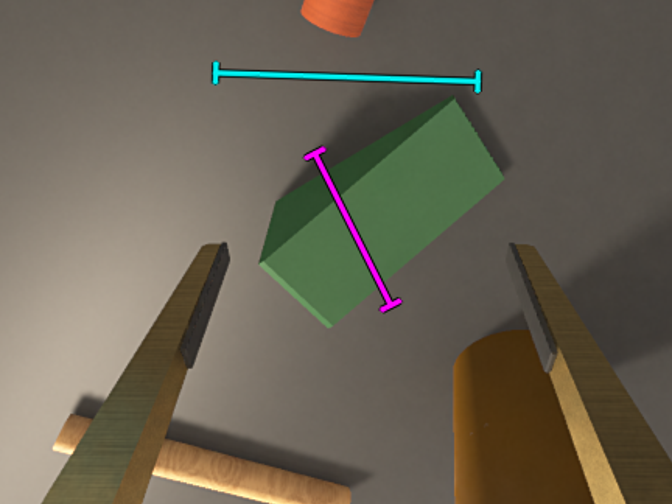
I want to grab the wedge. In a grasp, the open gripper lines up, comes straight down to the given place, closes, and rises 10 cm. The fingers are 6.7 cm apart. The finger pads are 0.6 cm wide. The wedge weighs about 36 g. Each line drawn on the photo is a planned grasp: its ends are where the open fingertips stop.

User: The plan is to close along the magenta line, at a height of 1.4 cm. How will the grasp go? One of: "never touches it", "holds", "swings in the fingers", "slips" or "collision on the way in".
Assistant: holds
